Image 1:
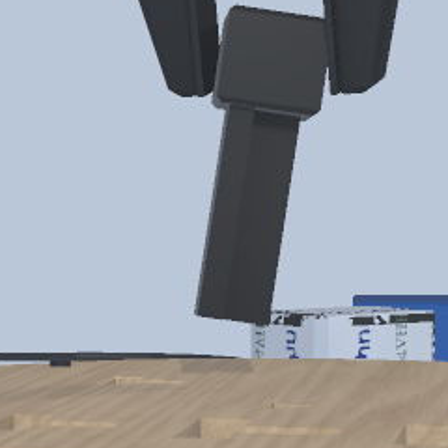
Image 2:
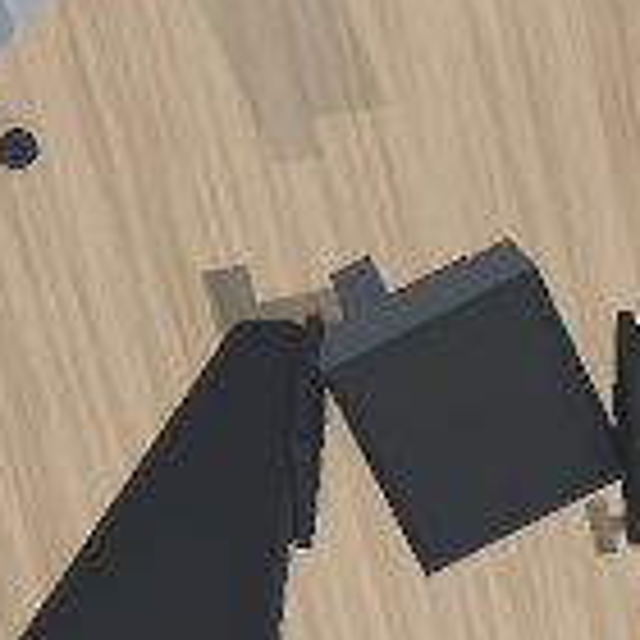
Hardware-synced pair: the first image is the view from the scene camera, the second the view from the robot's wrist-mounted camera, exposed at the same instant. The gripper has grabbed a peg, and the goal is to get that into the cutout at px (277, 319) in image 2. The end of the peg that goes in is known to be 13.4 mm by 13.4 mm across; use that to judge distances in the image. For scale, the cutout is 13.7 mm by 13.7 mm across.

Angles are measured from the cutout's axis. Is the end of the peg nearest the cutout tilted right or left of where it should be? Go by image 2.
left

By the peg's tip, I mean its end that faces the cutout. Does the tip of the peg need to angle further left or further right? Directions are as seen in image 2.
Further right

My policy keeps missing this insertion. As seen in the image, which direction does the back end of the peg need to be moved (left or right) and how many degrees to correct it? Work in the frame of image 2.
Left, 5 degrees

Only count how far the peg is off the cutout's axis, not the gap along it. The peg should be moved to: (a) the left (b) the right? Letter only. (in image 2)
a

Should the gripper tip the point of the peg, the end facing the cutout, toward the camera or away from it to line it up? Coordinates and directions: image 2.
Toward the camera

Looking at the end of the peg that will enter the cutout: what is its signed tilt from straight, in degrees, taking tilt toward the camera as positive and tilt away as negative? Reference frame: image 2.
-7°

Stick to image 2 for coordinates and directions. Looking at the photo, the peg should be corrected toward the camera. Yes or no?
No

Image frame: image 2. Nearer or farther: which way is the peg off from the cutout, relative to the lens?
Nearer

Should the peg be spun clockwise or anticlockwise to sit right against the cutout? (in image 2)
clockwise
